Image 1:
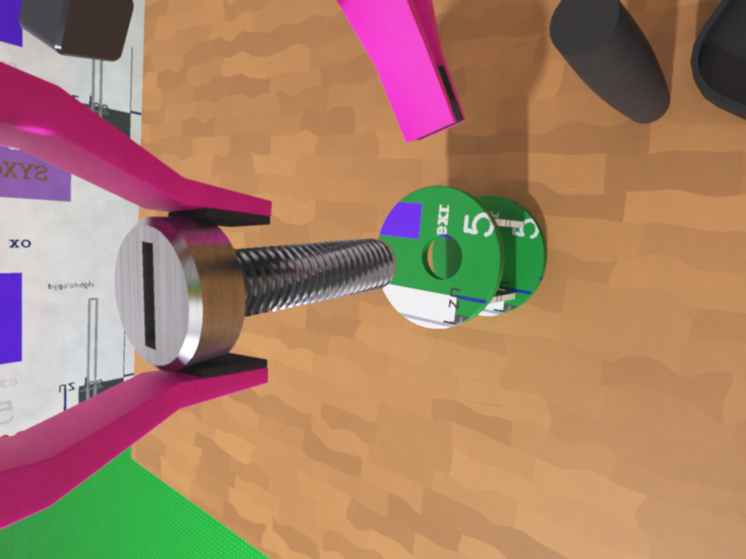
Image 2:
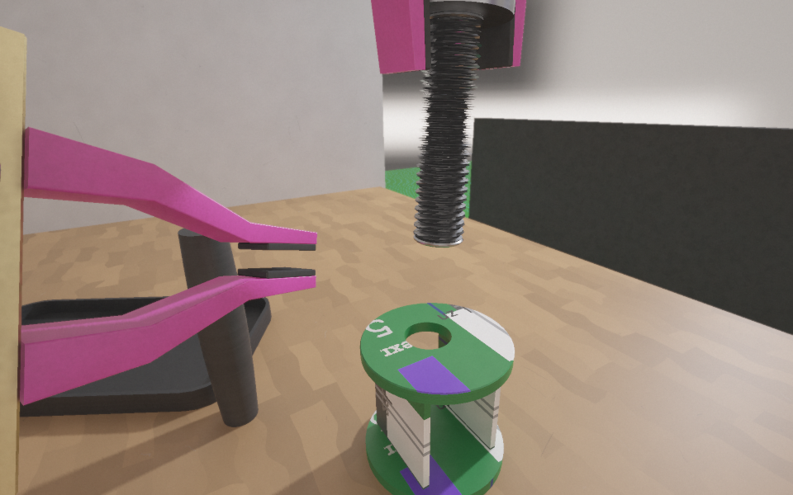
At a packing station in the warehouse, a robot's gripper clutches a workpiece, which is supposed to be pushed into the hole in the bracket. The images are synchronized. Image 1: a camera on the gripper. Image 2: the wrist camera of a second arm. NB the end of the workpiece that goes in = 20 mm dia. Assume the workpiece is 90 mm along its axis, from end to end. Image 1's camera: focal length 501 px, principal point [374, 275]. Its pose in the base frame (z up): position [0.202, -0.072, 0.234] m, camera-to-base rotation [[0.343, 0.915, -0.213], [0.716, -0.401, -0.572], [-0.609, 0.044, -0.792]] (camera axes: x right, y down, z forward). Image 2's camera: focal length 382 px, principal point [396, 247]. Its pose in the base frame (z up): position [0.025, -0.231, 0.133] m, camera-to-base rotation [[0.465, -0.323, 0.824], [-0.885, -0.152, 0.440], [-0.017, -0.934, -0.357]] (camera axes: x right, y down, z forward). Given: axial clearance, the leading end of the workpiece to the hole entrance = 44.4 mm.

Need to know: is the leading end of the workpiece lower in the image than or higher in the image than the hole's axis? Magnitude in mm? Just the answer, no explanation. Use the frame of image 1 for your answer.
lower, 2 mm

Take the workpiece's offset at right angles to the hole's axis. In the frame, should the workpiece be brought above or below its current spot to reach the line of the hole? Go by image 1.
Above

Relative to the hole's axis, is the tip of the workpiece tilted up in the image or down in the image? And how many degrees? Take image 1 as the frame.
up, 4°

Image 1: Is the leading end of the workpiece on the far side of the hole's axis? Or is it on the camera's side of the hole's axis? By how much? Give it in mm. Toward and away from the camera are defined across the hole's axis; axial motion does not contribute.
far side, 3 mm

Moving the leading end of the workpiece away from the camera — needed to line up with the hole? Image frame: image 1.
no
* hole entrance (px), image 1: [441, 256]
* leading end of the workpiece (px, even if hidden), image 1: [376, 263]
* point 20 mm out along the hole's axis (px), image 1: [417, 257]
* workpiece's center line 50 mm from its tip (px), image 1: [276, 277]
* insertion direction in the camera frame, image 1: [0.61, -0.04, 0.79]
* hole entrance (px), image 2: [427, 335]
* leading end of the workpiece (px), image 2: [437, 240]
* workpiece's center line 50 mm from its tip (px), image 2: [447, 104]
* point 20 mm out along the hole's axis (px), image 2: [428, 294]
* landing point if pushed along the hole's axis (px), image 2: [435, 336]
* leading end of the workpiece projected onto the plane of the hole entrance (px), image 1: [436, 261]
